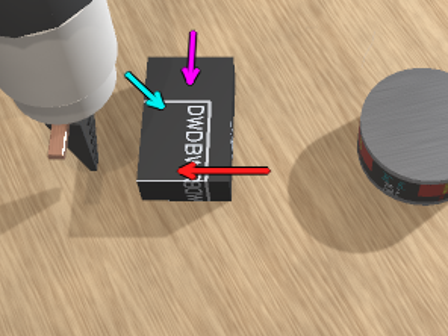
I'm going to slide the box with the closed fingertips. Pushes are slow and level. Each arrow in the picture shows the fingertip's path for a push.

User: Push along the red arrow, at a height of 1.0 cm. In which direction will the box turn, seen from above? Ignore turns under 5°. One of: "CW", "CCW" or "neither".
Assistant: CW
